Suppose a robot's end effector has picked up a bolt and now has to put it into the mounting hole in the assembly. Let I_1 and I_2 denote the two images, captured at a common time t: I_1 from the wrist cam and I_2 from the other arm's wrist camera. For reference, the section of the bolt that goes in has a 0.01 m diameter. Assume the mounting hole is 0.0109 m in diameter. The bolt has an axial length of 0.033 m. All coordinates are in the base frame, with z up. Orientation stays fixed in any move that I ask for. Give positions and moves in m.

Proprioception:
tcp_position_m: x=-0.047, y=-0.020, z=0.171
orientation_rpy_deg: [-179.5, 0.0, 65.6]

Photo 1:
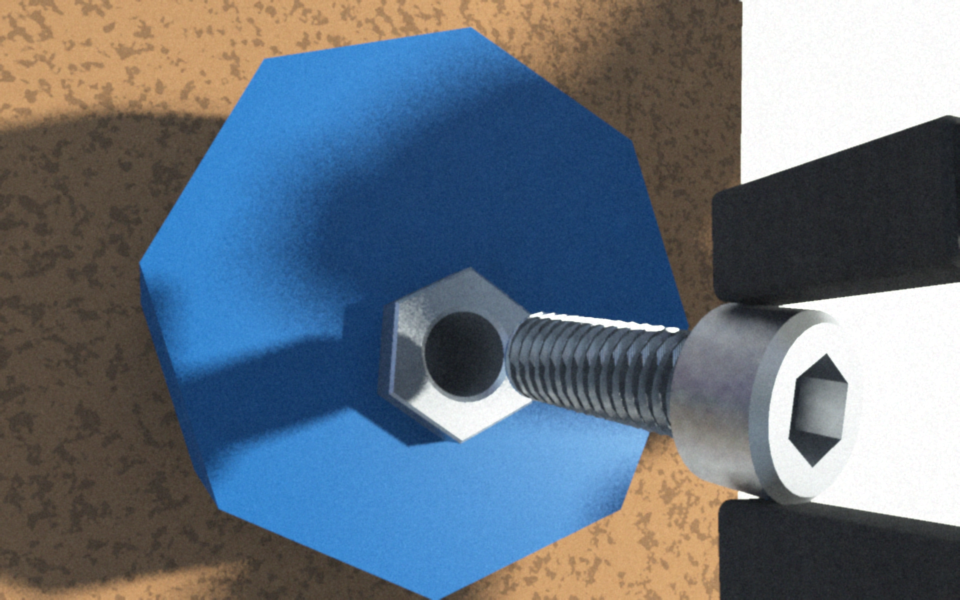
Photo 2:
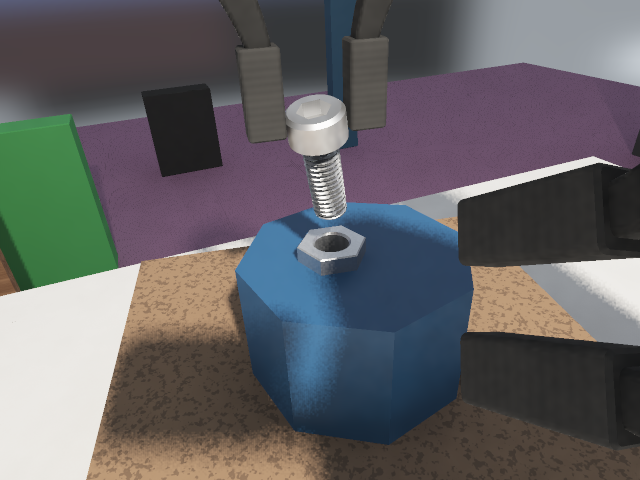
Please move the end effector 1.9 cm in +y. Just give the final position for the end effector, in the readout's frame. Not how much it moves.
x=-0.047, y=-0.001, z=0.171
